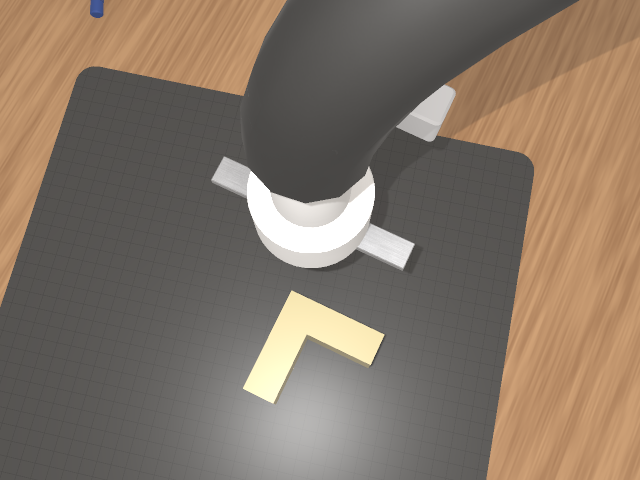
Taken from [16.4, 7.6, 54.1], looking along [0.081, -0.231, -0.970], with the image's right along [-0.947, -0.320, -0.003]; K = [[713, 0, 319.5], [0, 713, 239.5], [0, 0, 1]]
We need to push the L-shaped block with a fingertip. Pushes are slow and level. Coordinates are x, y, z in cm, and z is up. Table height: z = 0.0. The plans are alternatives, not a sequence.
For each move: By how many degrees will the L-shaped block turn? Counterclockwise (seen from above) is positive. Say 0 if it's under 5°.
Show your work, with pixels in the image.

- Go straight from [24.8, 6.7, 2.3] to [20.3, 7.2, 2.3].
Center of mass: [307, 343]
Path: [214, 369] to [271, 397]
Looking along the push, its line passes 4.6 cm right of the center of mass.
Pushing on the right turns it counterclockwise.
Answer: 24

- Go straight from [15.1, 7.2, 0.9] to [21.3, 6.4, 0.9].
Center of mass: [307, 343]
Path: [340, 420] to [263, 382]
Looking along the push, its line passes 3.9 cm left of the center of mass.
Pushing on the left turns it clockwise.
Answer: -22

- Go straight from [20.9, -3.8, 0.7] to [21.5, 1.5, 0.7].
Center of mass: [307, 343]
Path: [314, 256] to [283, 318]
Looking along the push, its line passes 2.5 cm right of the center of mass.
Pushing on the right turns it counterclockwise.
Answer: 24
